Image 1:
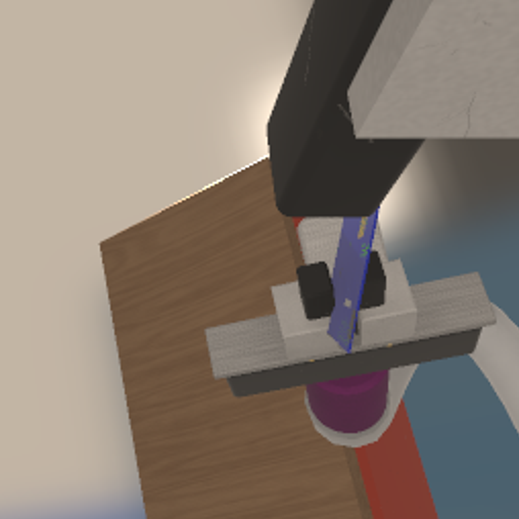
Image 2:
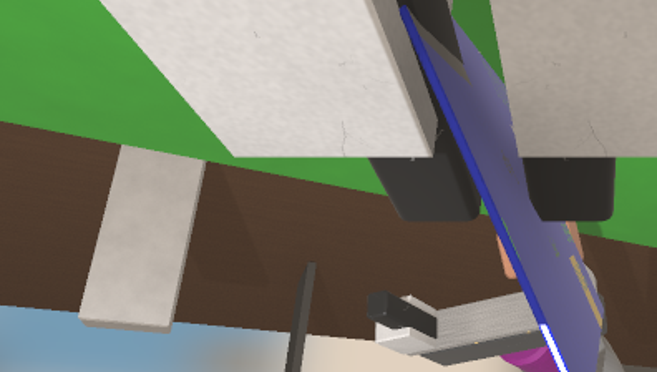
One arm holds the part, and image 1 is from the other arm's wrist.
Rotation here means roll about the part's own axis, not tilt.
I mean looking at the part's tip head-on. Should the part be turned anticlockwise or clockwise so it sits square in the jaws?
Anticlockwise
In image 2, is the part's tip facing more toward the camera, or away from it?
Away
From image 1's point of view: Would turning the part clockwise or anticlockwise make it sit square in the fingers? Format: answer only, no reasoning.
Anticlockwise
